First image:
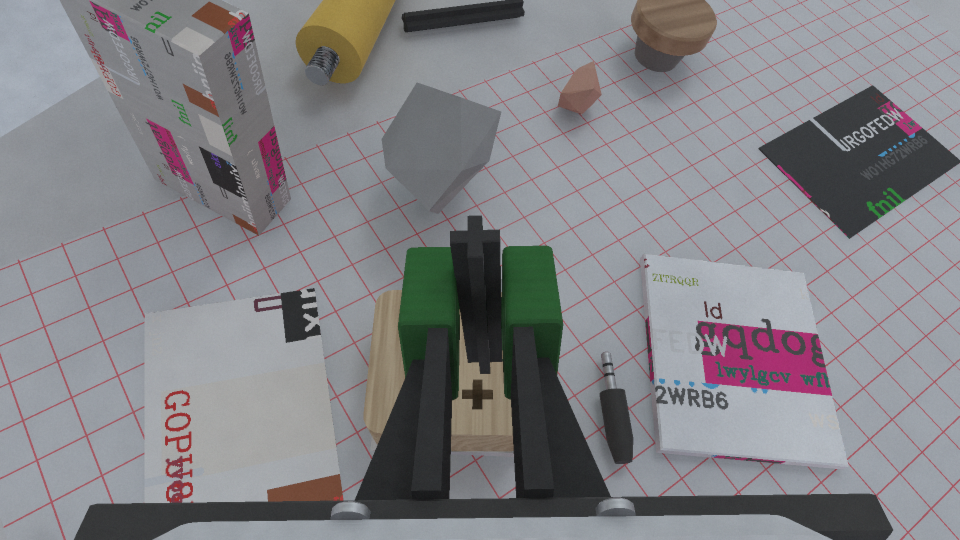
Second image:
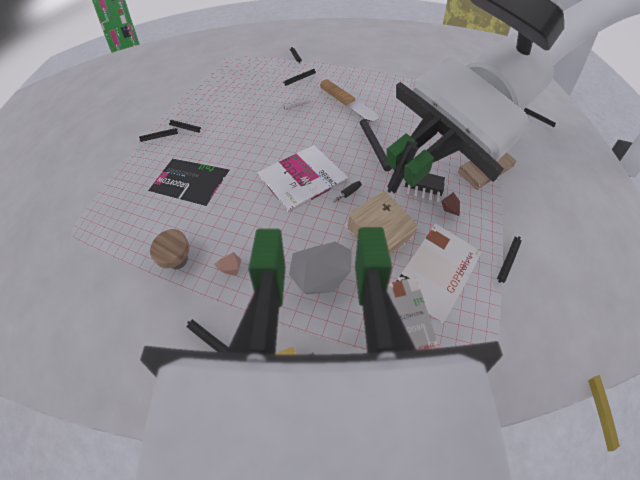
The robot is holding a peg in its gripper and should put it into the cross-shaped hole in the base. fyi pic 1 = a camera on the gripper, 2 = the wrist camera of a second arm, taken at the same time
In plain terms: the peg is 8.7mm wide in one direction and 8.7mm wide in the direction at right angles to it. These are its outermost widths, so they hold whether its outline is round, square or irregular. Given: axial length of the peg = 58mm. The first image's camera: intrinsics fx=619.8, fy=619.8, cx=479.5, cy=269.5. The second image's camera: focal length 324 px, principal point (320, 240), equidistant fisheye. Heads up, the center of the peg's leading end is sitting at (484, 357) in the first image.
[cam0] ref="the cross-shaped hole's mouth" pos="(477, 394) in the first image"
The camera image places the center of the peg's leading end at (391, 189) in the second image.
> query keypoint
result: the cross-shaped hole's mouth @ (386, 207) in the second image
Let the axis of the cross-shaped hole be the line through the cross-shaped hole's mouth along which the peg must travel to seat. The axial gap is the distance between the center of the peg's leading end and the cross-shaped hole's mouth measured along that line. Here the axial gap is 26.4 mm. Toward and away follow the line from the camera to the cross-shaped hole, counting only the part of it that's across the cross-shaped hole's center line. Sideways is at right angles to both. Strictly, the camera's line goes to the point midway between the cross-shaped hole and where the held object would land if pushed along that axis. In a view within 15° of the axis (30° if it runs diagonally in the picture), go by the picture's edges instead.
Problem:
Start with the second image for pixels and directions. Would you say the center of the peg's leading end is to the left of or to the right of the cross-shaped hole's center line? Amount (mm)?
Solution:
Left, 2.1 mm
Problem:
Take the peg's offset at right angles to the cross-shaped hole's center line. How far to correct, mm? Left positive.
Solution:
-2.1 mm
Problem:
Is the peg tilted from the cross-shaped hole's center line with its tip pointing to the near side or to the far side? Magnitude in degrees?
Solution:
Far side, 1.4°
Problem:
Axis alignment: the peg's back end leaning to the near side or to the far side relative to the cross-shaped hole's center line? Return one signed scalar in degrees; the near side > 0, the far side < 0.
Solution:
1.4
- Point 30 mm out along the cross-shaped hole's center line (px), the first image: (477, 356)
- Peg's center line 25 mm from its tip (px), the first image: (481, 315)
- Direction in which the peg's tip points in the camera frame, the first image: [0.04, 0.49, 0.87]
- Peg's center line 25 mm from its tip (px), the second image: (400, 171)
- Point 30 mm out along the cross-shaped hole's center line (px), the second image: (394, 187)
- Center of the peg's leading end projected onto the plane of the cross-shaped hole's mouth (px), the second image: (384, 206)
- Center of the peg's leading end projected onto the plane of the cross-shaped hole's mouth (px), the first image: (483, 390)
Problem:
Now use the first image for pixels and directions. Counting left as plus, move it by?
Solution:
1.8 mm
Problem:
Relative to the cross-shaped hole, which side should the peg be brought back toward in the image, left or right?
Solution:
Left
